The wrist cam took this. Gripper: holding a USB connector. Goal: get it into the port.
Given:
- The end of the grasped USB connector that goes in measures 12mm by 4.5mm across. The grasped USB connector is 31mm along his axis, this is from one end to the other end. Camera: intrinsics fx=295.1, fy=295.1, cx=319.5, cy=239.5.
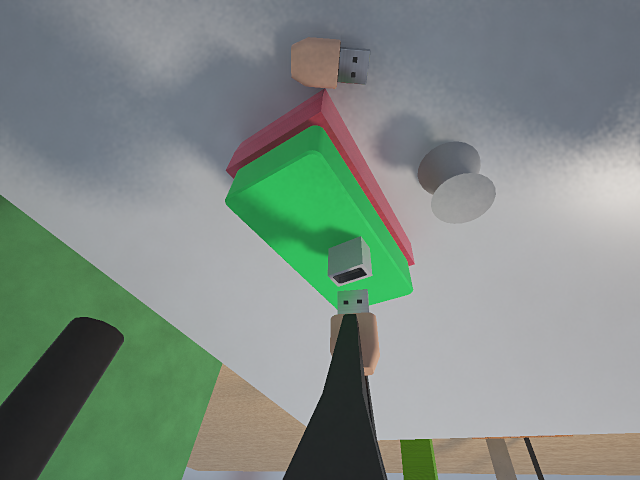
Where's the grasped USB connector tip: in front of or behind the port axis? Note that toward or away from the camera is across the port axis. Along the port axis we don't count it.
Behind
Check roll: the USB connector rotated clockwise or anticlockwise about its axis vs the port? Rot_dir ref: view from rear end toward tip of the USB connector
Clockwise
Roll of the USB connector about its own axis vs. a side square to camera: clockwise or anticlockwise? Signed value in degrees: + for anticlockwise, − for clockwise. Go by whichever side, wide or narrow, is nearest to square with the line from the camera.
+6
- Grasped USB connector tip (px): (352, 292)
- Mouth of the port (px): (349, 275)
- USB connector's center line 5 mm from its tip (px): (353, 303)
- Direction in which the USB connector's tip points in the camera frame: [0.05, -0.72, 0.70]
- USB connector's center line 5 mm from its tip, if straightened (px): (353, 303)
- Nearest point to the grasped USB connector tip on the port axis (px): (350, 290)
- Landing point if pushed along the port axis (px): (352, 278)
